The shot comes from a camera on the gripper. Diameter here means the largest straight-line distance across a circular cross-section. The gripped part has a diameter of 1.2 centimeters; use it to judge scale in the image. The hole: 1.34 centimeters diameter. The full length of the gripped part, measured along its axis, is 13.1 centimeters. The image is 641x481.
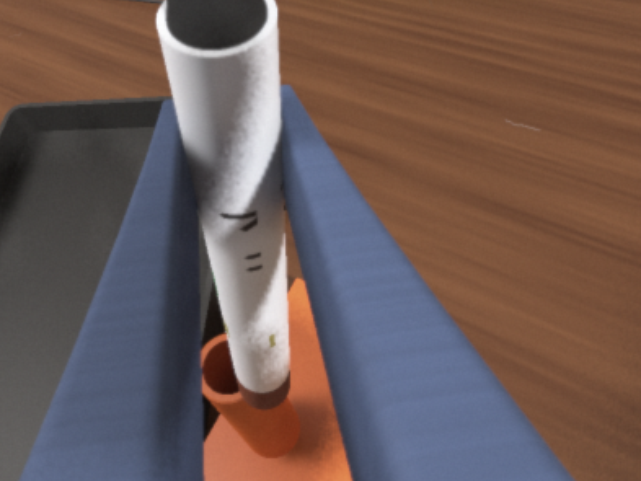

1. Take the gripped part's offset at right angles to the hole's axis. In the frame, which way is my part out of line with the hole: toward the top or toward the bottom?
bottom
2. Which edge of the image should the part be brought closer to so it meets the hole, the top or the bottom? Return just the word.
top
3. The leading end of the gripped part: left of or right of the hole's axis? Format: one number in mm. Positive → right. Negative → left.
8.9
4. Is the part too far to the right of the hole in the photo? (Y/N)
Y
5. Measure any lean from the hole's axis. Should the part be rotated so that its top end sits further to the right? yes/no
no
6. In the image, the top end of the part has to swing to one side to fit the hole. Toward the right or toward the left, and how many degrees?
Toward the left, 9.3°
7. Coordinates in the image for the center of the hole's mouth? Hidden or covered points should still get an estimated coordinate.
(229, 366)
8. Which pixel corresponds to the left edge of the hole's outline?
(202, 368)
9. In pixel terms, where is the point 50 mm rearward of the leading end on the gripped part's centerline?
(252, 288)
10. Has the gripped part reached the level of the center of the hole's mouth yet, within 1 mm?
yes
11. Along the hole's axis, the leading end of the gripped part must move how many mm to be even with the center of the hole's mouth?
1.0 mm
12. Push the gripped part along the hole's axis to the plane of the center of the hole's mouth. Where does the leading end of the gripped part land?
(265, 385)
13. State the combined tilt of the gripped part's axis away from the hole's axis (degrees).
9.3 degrees
